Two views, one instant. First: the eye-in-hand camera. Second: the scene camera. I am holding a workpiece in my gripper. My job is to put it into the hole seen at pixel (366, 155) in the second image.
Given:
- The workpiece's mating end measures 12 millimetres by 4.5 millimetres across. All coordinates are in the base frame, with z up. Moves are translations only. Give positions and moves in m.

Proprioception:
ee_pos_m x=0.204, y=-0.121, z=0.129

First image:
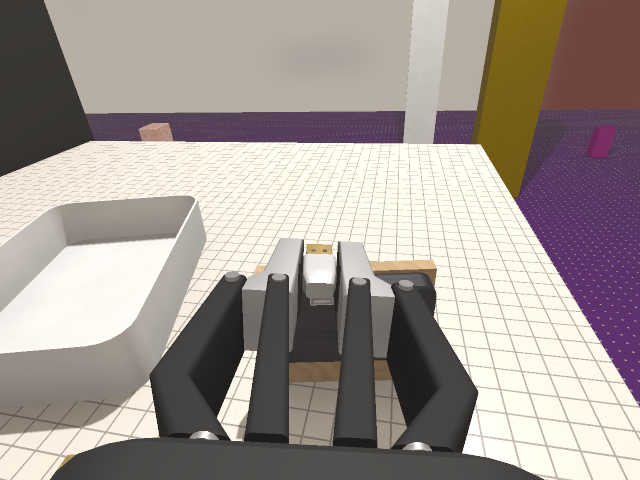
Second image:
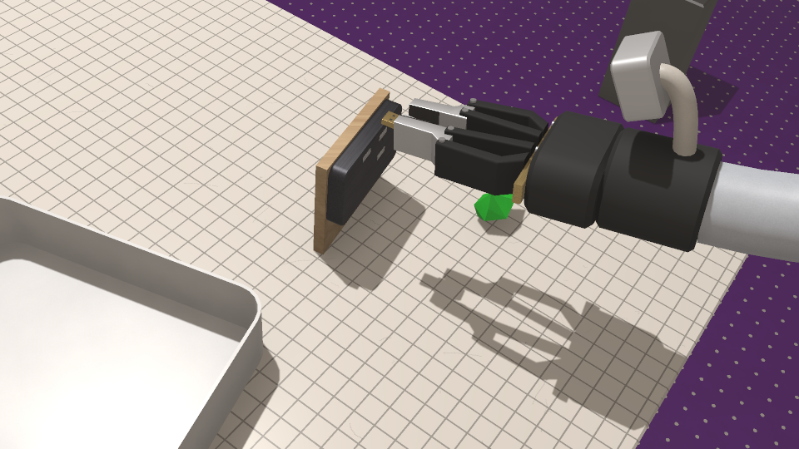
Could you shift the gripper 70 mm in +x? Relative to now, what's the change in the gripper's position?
x=0.070, y=0.000, z=0.000
